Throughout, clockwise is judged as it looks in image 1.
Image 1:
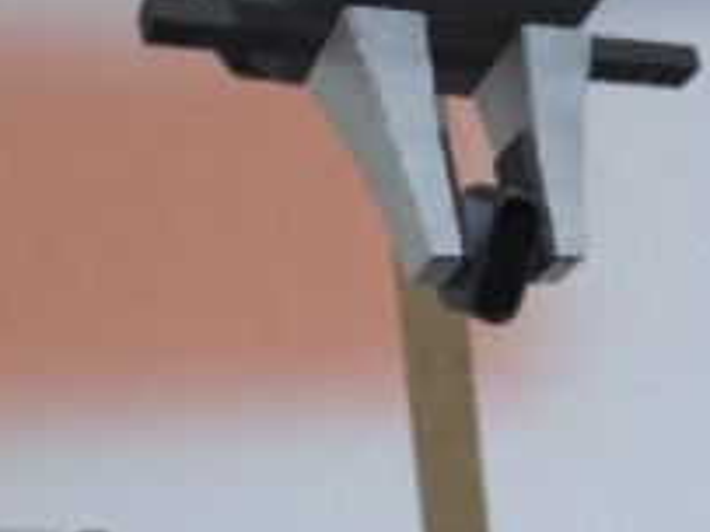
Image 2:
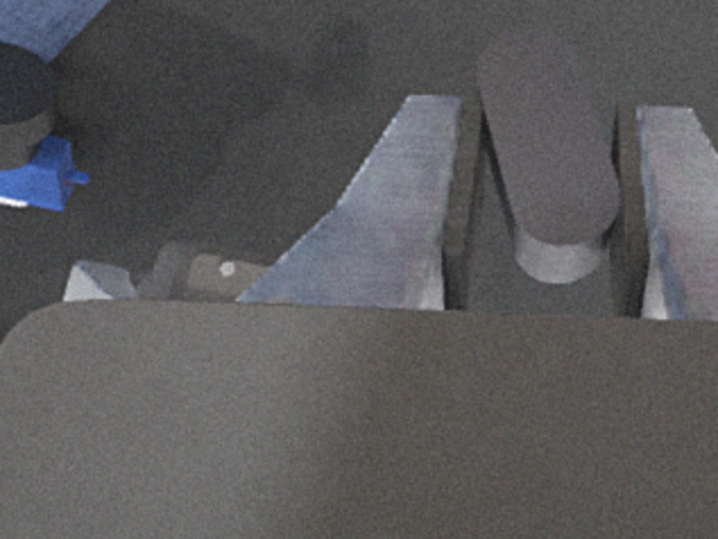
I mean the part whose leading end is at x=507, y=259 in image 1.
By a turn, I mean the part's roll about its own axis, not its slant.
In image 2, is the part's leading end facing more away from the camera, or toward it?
away
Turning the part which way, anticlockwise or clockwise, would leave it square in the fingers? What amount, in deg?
anticlockwise, 17°
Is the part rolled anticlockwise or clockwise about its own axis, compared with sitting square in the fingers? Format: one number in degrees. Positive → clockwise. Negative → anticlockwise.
17
